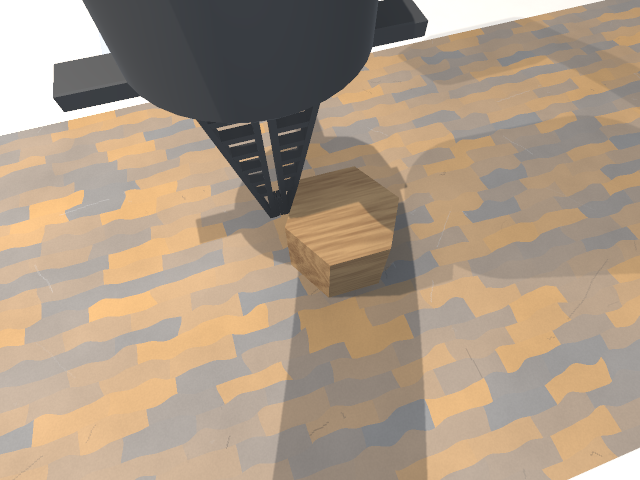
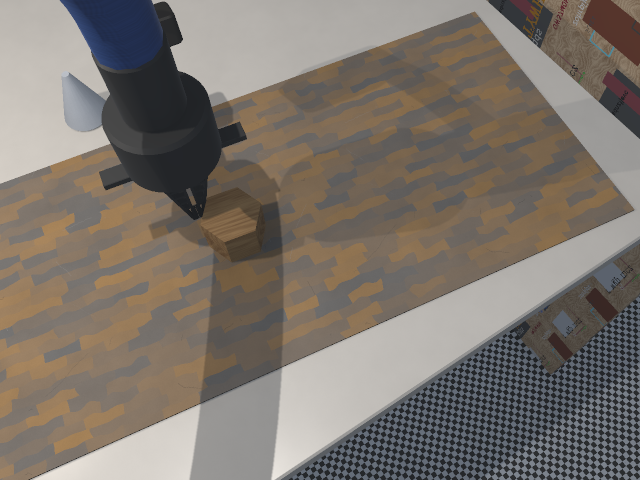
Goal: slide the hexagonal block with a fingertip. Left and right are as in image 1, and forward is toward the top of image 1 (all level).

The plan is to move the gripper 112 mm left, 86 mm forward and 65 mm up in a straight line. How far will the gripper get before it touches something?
All the way
